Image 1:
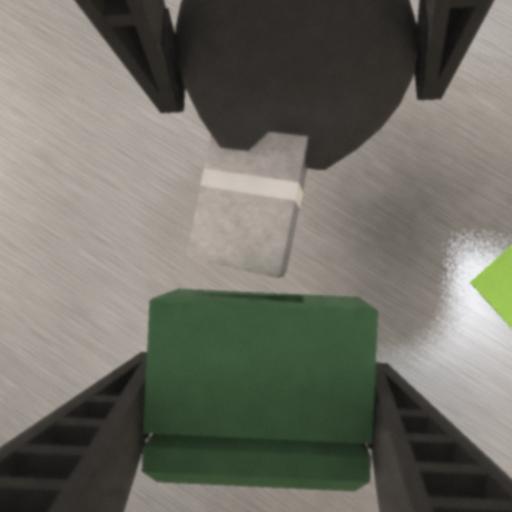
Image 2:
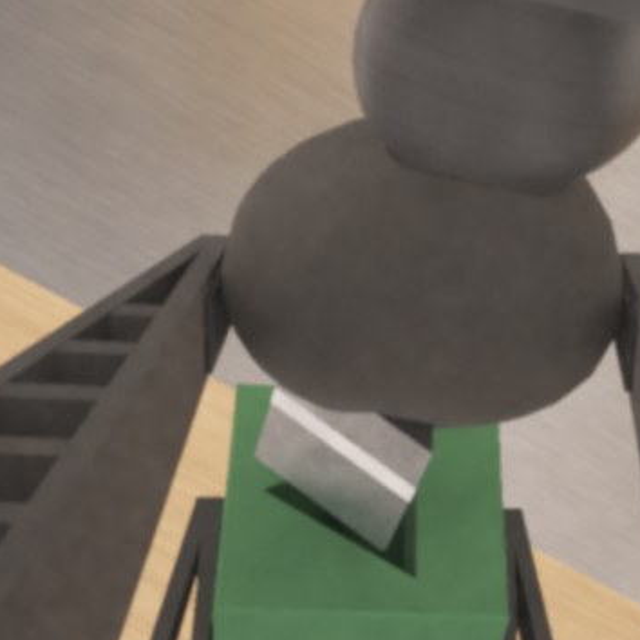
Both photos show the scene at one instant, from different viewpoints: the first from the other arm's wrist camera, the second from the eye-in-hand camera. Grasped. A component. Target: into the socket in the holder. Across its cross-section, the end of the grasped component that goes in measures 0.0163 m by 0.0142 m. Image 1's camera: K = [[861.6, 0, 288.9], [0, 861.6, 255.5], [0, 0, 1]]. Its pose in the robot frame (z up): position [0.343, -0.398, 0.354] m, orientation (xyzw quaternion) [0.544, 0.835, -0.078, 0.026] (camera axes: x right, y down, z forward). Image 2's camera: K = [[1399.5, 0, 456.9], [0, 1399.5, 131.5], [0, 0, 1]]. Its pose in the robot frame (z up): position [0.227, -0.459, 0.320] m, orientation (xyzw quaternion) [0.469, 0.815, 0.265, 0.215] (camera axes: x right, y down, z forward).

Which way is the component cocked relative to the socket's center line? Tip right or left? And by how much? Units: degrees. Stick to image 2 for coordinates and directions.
9° left

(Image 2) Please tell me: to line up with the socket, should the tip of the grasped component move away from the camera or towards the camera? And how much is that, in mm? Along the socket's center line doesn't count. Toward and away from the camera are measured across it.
0.0 mm

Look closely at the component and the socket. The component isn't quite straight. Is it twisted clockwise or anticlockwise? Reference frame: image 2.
clockwise

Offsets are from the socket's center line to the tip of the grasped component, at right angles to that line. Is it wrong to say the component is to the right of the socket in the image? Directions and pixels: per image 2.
Yes

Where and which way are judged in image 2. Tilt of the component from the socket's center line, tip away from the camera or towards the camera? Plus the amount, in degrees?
1° towards
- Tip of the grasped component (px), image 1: [250, 271]
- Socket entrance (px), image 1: [266, 297]
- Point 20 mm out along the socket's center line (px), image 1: [273, 157]
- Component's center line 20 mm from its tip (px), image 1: [278, 133]
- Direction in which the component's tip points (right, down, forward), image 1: [-0.20, 0.98, 0.00]
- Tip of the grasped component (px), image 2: [343, 473]
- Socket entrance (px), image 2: [365, 494]
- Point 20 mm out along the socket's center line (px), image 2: [380, 388]
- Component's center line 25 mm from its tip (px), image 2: [401, 334]
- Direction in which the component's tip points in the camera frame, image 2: [-0.27, 0.67, 0.69]
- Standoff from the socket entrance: 3.6 mm
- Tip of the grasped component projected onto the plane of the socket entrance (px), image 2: [341, 491]
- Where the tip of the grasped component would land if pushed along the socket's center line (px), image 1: [249, 296]

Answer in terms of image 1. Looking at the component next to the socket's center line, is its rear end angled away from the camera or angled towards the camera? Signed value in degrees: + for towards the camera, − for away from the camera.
0

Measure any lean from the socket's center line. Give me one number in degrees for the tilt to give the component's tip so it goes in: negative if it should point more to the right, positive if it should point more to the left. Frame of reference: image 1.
-9°
